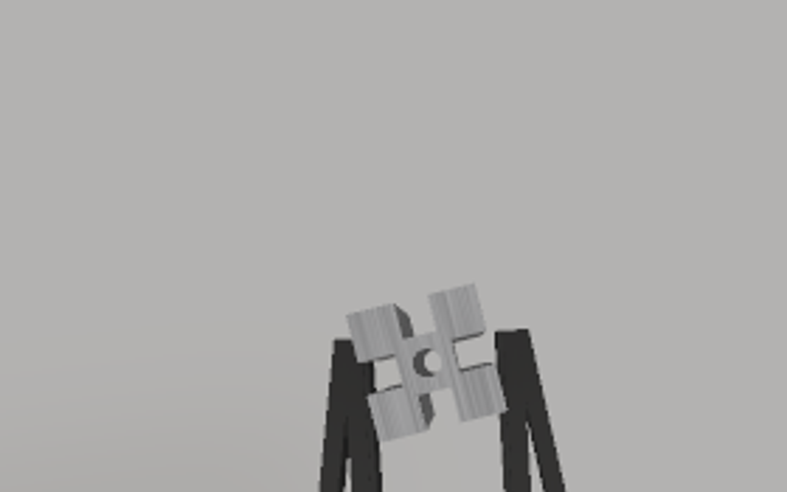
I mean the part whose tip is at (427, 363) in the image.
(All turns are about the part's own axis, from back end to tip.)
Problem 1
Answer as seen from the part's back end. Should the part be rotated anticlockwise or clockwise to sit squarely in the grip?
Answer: Anticlockwise
